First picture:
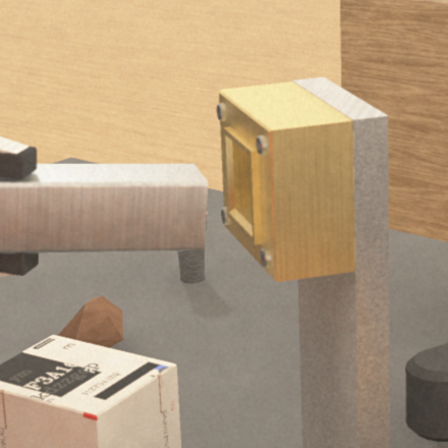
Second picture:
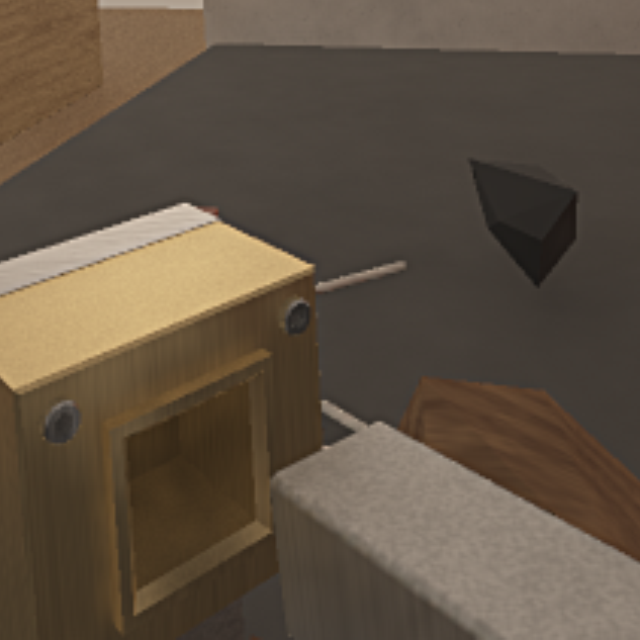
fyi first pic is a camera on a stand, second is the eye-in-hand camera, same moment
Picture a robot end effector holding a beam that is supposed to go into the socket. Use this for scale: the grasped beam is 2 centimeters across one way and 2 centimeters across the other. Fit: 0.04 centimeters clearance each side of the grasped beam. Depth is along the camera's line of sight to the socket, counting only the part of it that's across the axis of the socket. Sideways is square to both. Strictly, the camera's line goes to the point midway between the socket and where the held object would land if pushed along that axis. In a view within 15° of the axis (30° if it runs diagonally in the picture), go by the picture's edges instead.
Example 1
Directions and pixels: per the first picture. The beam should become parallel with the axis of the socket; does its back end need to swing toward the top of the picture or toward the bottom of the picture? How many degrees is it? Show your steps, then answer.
Tip at (198, 206)
50 mm back along its center line: (19, 208)
If it were straight, that would be at (21, 229)
The difference has a component of 21.3 px toward the top of the picture
At about 3.67 px/mm, that's 21.3 / 3.67 = 5.8 mm
Its back end leans asin(5.8 / 50) = 7° that way, so its tip points toward the bottom of the picture
Answer: Down, 7°
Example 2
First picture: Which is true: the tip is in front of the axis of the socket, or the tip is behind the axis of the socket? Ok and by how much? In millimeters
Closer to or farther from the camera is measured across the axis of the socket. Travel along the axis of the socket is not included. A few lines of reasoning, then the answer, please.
The first picture: tip at (198, 206), socket at (238, 185)
The second picture: tip at (338, 524), socket at (201, 487)
Let g be the gap along the axis, d the offset away from the first picture's camera, and s the offset downward in the first picture
s ≈ 4.6 mm
In the first picture it looks 11.9 mm out along the axis: 0.96 g + 0.26 d = 11.9
In the second picture it looks -7.5 mm across the axis (down is positive): 0.94 d + 0.35 s = -7.5
Solving: g = 15.0 mm, d = -9.7 mm
Answer: In front, 9.7 mm
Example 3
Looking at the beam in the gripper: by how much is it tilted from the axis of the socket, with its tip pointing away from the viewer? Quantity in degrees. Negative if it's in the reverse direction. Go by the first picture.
-1
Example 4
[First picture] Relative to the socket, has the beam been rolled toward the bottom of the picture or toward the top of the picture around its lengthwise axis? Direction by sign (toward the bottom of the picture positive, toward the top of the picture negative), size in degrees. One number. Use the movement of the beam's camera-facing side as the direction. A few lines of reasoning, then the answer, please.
Across its tip, its midline runs from (196, 240) to (200, 172)
Matched to the socket, that would run from (196, 240) to (200, 172)
So it's rolled about 0°
Answer: 0
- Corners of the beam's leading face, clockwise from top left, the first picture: (193, 162), (208, 182), (204, 251), (189, 229)
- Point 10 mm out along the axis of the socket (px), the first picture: (205, 189)
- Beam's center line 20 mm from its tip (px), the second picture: (463, 614)
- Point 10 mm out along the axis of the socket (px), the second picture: (249, 530)
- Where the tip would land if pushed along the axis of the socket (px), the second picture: (261, 464)
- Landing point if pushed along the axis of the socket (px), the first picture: (249, 199)
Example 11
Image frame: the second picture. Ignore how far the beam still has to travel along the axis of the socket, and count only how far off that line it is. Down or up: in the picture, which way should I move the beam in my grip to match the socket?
down
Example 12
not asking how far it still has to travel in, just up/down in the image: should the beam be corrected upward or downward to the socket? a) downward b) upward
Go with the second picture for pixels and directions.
a
